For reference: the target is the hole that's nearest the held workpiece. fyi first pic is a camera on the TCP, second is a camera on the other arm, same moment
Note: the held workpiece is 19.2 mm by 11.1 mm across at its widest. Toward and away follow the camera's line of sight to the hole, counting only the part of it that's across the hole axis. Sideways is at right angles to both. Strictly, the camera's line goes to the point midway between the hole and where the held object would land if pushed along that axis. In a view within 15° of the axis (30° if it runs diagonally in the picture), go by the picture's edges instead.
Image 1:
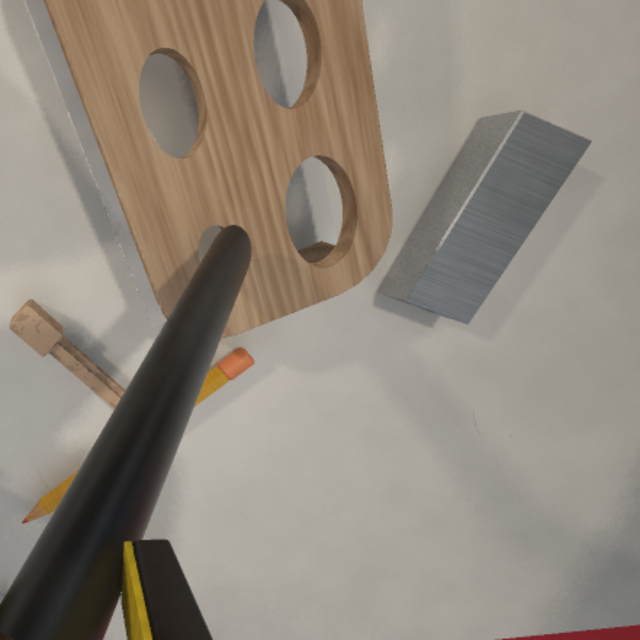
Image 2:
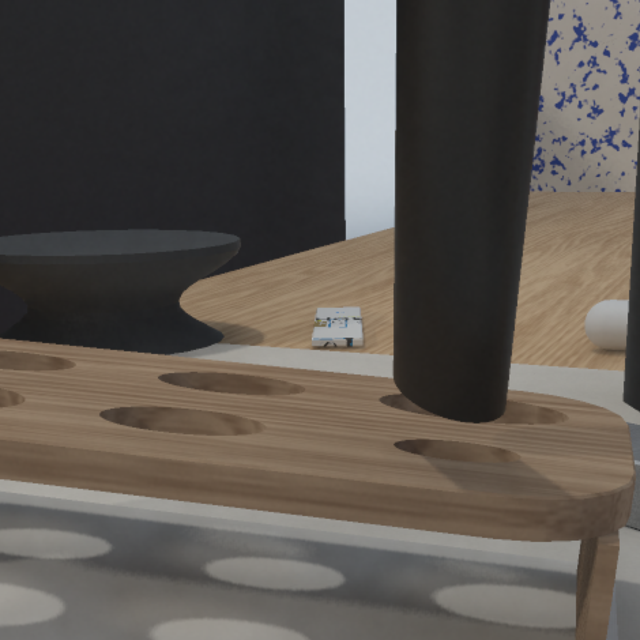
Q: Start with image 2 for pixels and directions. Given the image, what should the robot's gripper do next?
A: Swing the held workpiece's back end 34° away from the viewer, pivoting on its tip. Turn it 23° anticlockwise, as seen from its back end. Shift the held workpiece 2.2 mm to the right. Then slide it straight in.
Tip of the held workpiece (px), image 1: [229, 257]
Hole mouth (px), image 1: [219, 256]
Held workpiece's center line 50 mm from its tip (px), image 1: [178, 363]
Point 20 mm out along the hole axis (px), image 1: [248, 273]
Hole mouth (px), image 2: [456, 450]
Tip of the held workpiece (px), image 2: [448, 390]
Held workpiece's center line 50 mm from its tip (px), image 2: [465, 108]
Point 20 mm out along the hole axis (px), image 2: [469, 323]
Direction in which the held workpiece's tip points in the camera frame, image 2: [0.05, 0.61, 0.79]
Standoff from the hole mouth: 9.5 mm
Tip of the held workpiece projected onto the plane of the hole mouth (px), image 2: [443, 449]
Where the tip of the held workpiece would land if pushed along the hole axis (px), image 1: [217, 250]
